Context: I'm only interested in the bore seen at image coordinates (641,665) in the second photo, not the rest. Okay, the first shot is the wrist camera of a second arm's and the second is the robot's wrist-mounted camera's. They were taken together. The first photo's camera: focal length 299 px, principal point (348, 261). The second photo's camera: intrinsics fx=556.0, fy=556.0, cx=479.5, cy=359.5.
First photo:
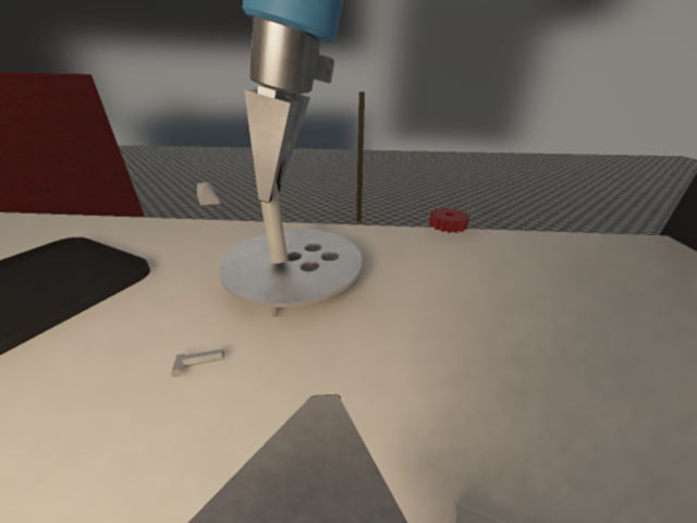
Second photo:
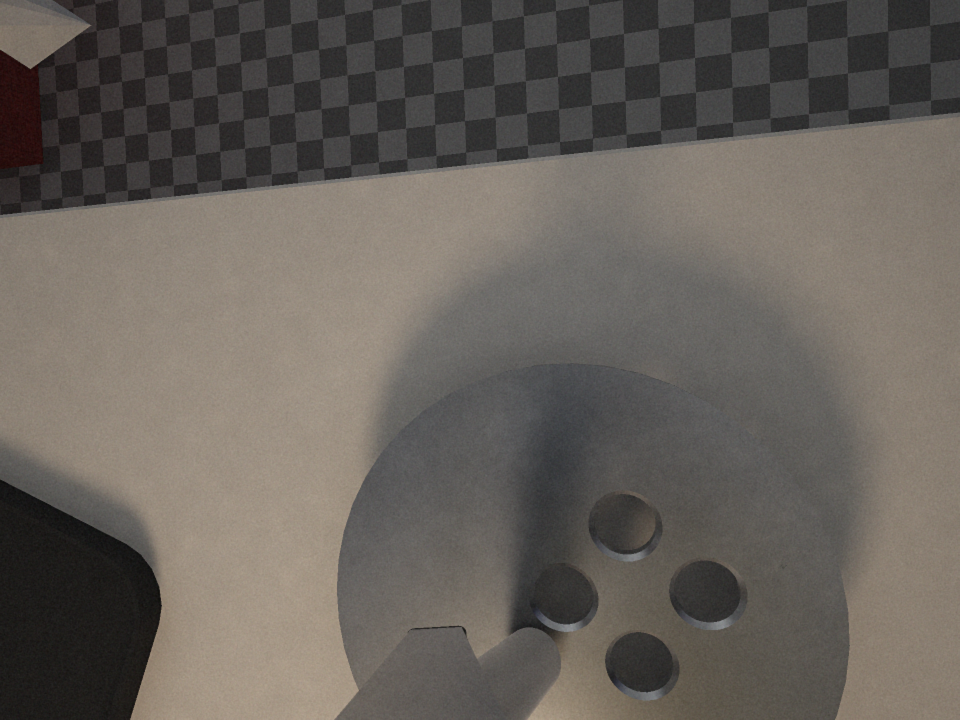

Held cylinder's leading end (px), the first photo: (279, 261)
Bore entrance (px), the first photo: (309, 266)
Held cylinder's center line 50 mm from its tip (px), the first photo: (272, 215)
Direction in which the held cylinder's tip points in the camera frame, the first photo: [0.10, 0.97, 0.24]
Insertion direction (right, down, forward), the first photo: [0.00, 0.85, 0.52]
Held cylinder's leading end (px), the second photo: (531, 660)
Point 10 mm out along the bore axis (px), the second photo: (644, 684)
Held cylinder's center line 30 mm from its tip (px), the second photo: (503, 687)
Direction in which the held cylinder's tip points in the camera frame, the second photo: [0.33, 0.25, 0.91]
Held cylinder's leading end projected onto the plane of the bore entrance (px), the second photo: (533, 652)
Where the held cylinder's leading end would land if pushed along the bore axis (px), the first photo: (280, 264)

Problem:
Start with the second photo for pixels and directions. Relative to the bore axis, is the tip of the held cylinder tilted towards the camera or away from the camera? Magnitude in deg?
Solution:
Away, 16°

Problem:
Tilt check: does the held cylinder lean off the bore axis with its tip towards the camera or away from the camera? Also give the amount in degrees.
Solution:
Away, 16°

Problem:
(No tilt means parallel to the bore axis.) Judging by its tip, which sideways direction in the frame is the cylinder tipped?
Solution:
Right

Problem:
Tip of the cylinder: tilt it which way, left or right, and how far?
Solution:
8° to the left

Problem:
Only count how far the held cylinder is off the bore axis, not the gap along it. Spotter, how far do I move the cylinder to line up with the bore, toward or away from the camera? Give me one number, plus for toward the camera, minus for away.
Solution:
+1.6 mm

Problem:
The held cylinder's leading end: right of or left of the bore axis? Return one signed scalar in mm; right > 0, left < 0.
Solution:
-33.4

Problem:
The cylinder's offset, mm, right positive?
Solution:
-33.4 mm

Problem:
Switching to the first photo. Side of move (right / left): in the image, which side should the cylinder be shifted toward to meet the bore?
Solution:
Right

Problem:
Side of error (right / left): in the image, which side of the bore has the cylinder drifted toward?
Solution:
Left
